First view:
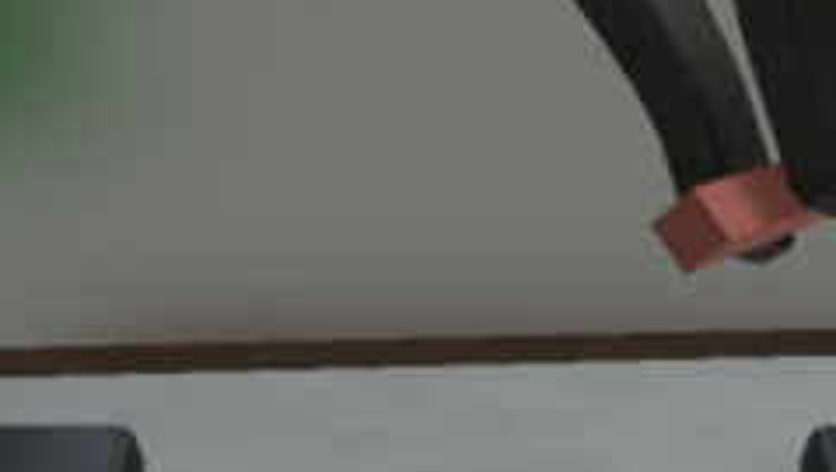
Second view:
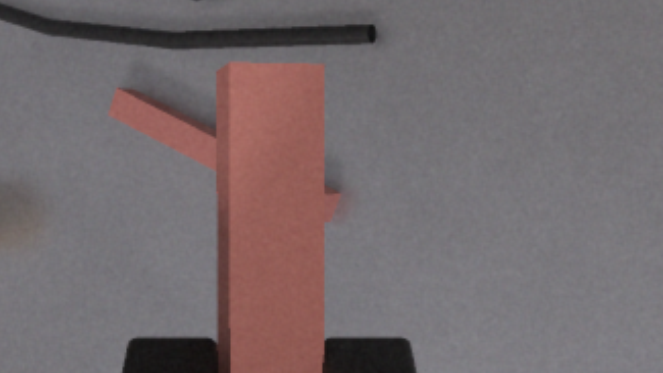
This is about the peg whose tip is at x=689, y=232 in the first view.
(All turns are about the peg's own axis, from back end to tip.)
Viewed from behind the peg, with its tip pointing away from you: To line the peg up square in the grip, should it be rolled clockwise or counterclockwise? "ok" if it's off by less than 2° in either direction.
counterclockwise
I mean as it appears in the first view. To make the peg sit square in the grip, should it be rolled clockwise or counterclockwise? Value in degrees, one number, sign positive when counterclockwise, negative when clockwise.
-10
